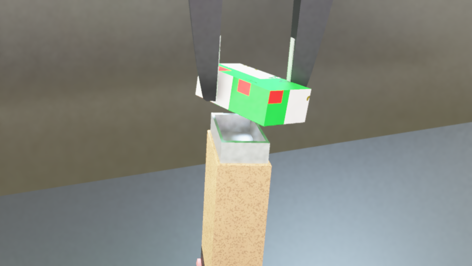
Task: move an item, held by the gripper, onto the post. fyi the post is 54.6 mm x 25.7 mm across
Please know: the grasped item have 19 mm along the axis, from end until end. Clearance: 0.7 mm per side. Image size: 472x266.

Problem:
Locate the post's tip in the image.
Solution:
(238, 126)

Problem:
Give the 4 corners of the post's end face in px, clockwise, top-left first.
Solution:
(211, 112), (252, 113), (269, 143), (221, 142)

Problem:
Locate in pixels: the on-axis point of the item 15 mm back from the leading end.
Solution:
(252, 82)

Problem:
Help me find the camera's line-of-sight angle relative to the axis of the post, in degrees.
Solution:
73°

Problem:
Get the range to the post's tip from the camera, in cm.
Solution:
29.5 cm

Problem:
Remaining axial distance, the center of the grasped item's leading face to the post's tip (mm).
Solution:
10 mm

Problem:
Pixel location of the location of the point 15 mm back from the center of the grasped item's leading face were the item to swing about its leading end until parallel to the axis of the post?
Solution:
(250, 82)

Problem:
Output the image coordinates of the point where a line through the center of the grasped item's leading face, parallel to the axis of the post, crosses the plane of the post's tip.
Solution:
(246, 124)

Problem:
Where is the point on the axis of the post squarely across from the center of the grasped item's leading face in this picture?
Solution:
(239, 110)

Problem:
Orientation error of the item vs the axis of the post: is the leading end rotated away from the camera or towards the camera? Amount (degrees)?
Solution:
towards, 1°

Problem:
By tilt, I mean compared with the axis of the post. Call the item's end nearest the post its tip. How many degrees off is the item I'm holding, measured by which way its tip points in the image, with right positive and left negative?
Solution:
-5°

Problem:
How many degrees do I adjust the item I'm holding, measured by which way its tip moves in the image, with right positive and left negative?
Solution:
5°

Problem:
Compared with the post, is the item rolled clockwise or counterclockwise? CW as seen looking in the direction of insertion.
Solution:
counterclockwise

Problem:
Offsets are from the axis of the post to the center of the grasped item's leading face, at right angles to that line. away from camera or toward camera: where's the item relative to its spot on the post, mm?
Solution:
away from camera, 6 mm

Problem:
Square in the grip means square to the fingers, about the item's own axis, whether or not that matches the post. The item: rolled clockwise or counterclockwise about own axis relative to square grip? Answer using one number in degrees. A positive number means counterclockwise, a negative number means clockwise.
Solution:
32
